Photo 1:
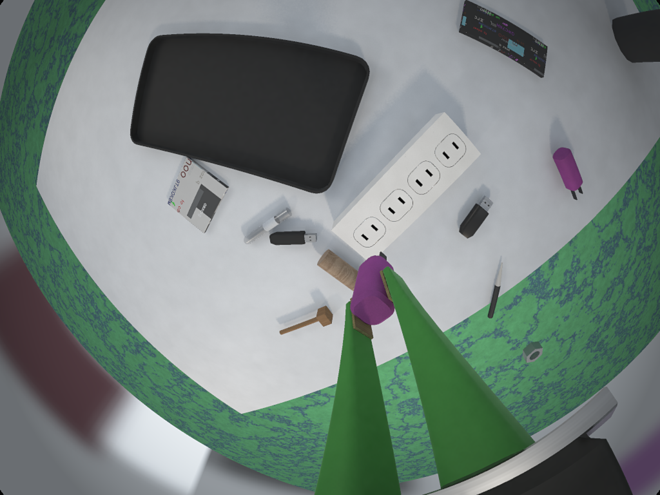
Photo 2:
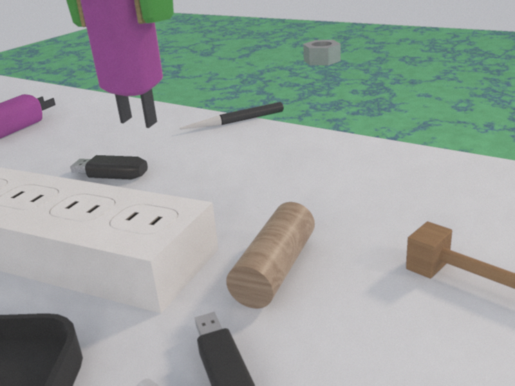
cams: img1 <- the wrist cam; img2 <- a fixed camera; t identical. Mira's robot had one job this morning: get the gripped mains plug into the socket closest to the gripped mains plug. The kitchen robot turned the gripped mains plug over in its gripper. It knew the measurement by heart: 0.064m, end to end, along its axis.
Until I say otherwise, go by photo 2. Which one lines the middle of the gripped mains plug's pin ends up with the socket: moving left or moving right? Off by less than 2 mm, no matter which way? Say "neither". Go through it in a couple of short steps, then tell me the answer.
Tip at (139, 123), socket at (143, 218)
Gap along the axis ≈ 42.4 mm
Pushed straight in, it lands at (155, 211)
Its miss has a component of 12.5 px right
Scale that way ≈ 2.28 px/mm
Offset = 12.5 / 2.28 = 5.5 mm
Answer: left
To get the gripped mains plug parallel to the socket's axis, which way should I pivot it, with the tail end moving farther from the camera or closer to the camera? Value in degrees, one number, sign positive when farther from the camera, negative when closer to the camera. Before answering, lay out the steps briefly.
If it were straight, the gripped mains plug would be seen about 71° from end-on
It's seen about 65° from end-on
Its tail end leans 71 - 65 = 6° closer to the camera, so its tip points farther from the camera
Answer: 6
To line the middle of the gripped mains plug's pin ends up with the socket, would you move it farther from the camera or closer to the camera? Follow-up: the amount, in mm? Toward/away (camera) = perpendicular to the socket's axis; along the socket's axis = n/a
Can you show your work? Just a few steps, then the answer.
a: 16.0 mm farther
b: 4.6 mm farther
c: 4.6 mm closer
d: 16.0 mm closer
Photo 2: tip at (139, 123), socket at (143, 218)
Photo 1: tip at (377, 259), socket at (369, 232)
Let g be the gap along the axis, d the offset away from photo 2's camera, and s the offset to the right in photo 2
s ≈ 5.5 mm
In photo 2 it looks 39.4 mm out along the axis: 0.88 g + 0.48 d - 0.01 s = 39.4
In photo 1 it looks 3.6 mm across the axis (right is positive): 0.98 d - 0.17 s = 3.6
Solving: g = 42.3 mm, d = 4.6 mm
Answer: c
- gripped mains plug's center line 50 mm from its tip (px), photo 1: (373, 296)
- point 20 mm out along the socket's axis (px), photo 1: (370, 241)
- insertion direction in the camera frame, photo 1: [0.10, -0.42, 0.90]
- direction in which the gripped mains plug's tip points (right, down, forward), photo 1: [0.21, -0.41, 0.89]
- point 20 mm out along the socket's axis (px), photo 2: (136, 178)
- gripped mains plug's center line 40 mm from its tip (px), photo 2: (121, 27)
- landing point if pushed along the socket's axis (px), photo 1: (374, 238)
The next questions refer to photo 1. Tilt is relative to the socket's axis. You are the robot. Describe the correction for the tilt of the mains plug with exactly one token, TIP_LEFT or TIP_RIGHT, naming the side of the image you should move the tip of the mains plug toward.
TIP_LEFT
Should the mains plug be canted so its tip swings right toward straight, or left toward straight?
Left
